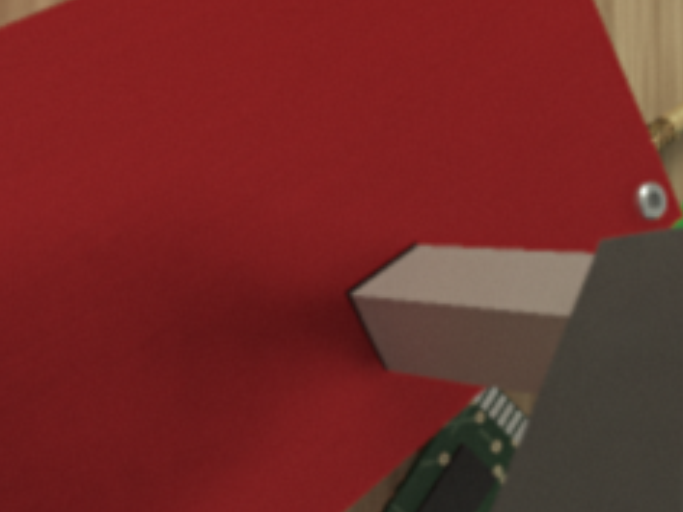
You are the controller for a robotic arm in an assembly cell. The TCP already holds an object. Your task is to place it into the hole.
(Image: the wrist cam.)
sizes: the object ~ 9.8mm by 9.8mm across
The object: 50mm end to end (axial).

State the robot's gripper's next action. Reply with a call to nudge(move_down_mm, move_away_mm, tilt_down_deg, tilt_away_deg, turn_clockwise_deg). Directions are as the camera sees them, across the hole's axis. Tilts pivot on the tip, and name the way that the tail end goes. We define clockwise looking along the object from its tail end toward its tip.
nudge(-0.1, -0.2, -2, -1, 0)
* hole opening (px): (400, 305)
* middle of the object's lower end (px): (403, 307)
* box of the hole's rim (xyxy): [343, 241, 453, 372]
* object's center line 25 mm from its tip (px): (552, 322)
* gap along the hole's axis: 0.4 mm
